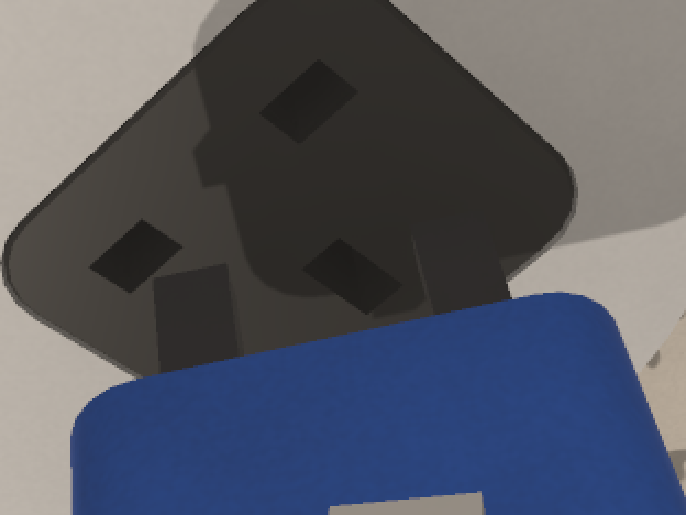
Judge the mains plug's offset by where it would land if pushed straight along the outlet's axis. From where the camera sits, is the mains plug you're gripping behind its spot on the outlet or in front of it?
Behind
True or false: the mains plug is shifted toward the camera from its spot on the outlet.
False
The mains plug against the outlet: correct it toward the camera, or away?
toward the camera
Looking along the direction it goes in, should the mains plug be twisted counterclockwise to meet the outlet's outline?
Yes.
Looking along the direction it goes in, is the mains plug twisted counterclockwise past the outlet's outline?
No.
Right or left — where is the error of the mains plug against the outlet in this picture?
Right
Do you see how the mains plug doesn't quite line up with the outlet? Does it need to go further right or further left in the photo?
It needs to go further left.
